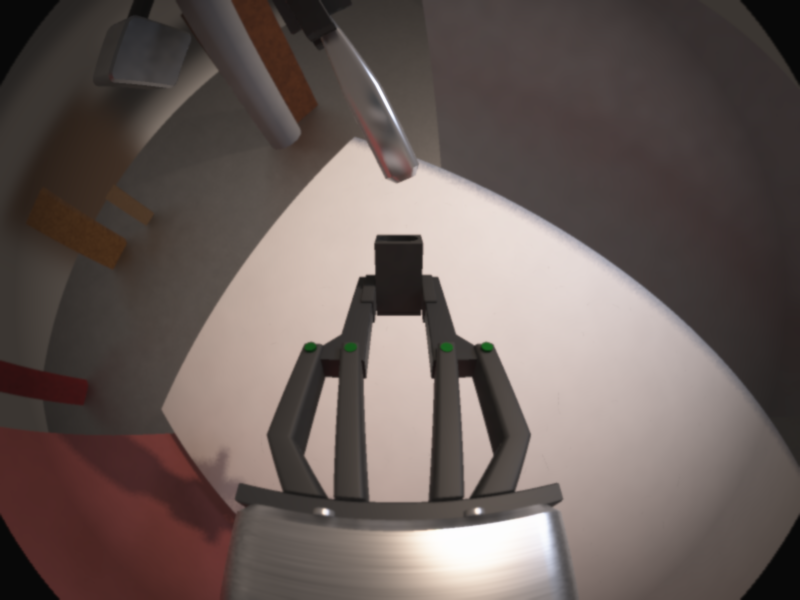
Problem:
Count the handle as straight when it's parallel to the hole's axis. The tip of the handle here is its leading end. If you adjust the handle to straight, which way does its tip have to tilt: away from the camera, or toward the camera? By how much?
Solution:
Toward the camera, 4 degrees
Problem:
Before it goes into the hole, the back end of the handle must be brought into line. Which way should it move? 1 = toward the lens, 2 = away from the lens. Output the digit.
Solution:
2
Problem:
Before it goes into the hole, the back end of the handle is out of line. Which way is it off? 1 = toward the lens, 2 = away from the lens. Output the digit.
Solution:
1
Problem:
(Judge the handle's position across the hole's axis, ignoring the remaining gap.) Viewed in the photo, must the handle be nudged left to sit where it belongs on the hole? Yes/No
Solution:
Yes
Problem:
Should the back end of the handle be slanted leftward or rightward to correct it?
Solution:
It should be slanted rightward.
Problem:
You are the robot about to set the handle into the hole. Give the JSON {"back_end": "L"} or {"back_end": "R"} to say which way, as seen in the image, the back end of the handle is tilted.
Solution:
{"back_end": "L"}
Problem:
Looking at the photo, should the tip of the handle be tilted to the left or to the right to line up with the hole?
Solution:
To the left.
